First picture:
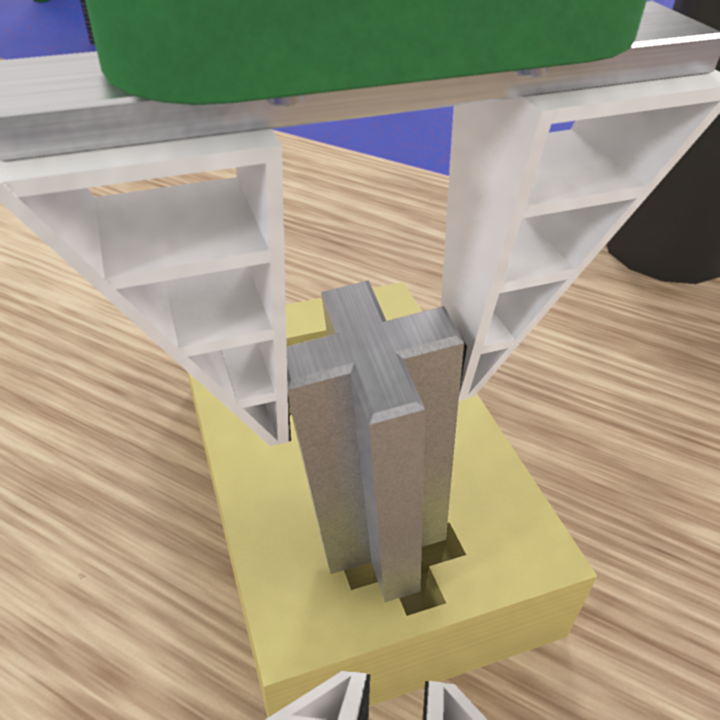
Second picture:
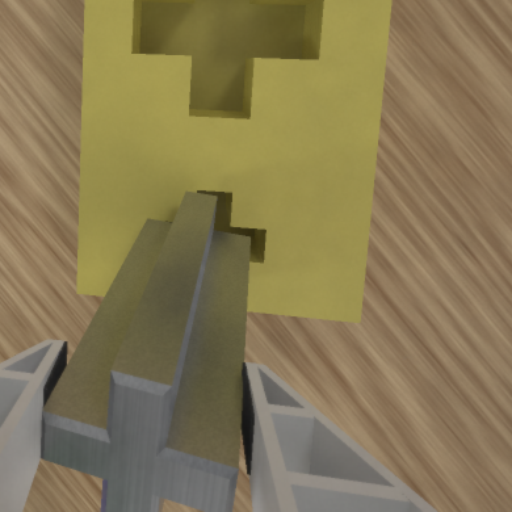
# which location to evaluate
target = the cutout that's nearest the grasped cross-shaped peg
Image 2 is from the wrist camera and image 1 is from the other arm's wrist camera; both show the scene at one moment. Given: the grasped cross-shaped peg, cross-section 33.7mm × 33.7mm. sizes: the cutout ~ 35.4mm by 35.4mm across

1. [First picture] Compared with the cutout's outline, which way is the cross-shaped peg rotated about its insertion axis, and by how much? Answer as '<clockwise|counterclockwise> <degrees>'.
clockwise 3
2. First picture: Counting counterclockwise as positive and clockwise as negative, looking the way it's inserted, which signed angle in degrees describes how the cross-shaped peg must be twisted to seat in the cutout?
3°
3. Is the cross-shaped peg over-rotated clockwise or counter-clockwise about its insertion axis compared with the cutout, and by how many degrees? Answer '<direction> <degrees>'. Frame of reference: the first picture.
clockwise 3
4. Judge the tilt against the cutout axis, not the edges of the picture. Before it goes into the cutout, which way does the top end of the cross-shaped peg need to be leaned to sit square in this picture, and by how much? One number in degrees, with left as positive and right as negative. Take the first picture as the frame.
-4°
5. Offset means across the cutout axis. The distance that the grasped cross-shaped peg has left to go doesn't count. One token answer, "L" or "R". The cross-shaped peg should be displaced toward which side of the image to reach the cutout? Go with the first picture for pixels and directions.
R
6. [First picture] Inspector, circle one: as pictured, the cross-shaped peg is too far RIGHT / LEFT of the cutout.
Left
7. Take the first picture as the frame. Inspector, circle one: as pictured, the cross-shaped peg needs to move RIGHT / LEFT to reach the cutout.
Right
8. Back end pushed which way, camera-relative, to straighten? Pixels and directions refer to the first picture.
Away from the camera.
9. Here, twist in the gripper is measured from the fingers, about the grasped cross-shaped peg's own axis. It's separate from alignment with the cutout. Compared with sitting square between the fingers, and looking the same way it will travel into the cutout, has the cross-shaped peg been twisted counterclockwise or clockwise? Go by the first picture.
clockwise
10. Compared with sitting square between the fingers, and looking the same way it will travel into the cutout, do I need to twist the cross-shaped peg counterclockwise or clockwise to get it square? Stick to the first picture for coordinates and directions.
counterclockwise
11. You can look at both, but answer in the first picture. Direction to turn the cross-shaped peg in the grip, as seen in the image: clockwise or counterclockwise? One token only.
counterclockwise
